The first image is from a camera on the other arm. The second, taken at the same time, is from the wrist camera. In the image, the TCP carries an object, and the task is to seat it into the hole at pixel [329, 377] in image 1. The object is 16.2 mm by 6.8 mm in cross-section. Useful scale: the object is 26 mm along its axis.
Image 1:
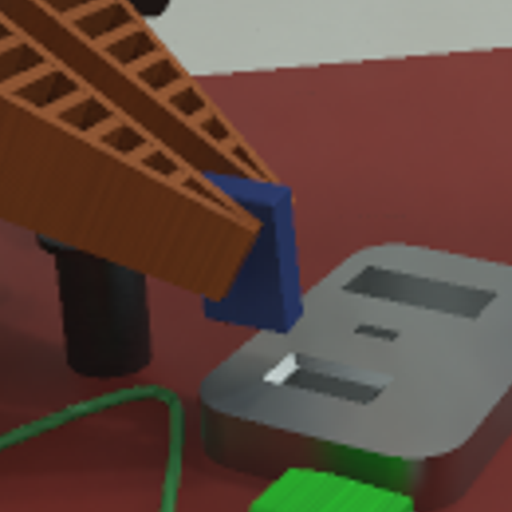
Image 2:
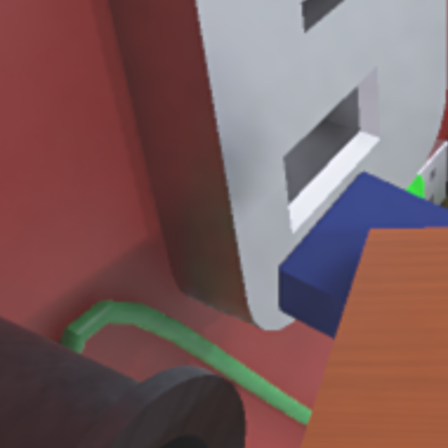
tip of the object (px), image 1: (254, 317)
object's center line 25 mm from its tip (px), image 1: (238, 192)
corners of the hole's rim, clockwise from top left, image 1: (276, 376), (296, 358), (382, 379), (363, 398)
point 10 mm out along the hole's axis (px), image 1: (329, 326)
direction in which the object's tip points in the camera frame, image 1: [0.02, 0.76, 0.65]
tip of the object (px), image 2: (319, 236)
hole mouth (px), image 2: (336, 147)
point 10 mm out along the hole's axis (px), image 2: (408, 170)
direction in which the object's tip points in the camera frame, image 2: [-0.88, -0.39, 0.28]
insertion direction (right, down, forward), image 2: [-0.89, -0.27, 0.37]
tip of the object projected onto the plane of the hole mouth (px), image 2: (259, 215)
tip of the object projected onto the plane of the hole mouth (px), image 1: (255, 356)
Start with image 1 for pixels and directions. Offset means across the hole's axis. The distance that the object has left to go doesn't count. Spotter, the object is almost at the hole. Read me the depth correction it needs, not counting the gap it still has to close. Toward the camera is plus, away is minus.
+8.6 mm
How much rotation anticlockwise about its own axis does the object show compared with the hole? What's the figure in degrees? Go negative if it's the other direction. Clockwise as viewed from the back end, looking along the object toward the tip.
3
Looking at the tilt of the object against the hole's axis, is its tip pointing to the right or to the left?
right
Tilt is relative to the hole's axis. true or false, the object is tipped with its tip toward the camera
false
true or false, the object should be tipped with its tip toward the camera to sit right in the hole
true
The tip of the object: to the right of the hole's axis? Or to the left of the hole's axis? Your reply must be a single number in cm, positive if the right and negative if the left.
-1.30
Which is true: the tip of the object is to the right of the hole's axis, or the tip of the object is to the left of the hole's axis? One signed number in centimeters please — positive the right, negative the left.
-1.30
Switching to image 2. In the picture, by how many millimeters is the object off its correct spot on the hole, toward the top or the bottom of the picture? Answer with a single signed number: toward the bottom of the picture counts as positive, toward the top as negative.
+10.2 mm
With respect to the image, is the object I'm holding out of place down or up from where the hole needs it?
down
